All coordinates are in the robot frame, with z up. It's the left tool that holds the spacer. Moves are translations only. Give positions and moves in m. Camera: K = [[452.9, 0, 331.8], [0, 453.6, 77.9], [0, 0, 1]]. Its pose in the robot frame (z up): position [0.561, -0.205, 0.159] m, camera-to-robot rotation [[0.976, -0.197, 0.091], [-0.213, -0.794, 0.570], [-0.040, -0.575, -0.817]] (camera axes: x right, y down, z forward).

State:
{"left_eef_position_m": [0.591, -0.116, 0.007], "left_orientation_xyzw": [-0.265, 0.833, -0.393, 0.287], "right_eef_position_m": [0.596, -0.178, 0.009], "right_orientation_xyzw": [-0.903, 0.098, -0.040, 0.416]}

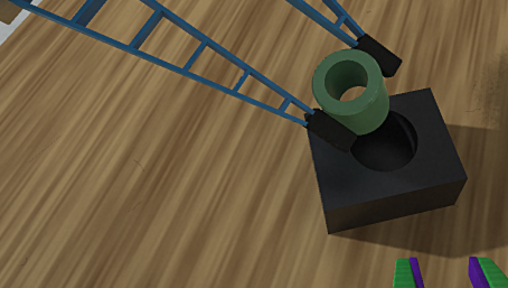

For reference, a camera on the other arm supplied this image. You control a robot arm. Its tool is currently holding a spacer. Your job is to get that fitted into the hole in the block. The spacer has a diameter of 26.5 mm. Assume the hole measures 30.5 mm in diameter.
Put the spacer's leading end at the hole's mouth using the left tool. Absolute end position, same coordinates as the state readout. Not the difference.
[0.600, -0.126, -0.008]
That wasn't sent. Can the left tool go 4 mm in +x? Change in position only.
[0.004, 0.000, 0.000]
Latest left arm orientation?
[-0.265, 0.833, -0.393, 0.287]
